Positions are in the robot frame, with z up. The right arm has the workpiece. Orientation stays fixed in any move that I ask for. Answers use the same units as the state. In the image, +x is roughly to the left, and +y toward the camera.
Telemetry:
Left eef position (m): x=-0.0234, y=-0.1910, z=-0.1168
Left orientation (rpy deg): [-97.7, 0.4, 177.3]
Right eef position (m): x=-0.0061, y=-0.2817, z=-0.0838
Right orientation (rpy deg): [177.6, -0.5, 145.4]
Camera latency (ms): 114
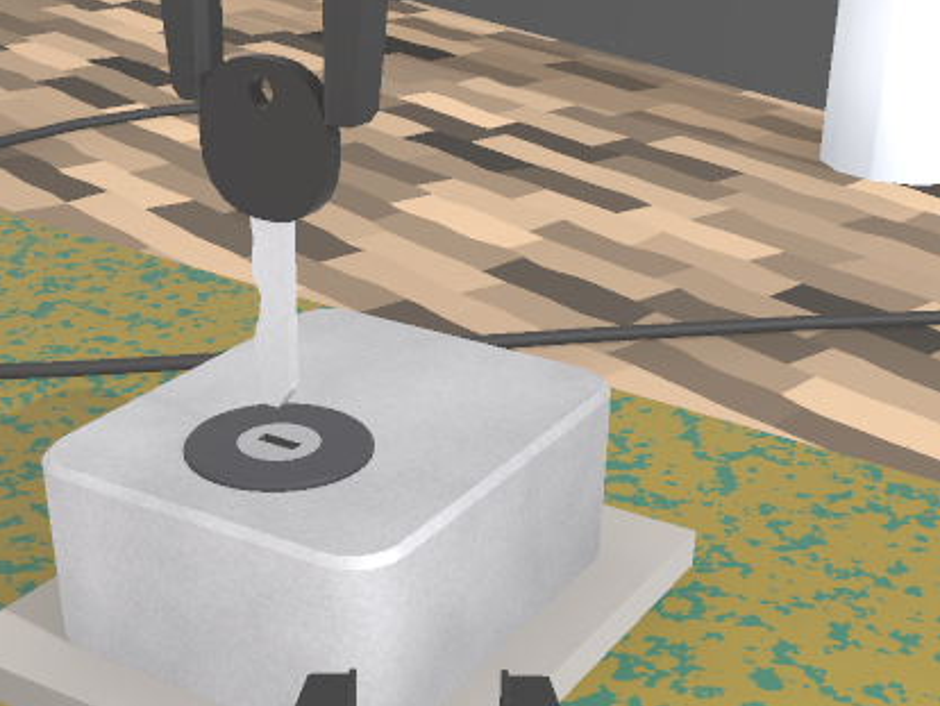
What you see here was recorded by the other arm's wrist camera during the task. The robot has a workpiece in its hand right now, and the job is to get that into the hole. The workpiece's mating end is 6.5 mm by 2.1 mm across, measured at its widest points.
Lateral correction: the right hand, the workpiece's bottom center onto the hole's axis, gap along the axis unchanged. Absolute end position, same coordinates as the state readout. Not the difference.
x=-0.0061, y=-0.2818, z=-0.0838
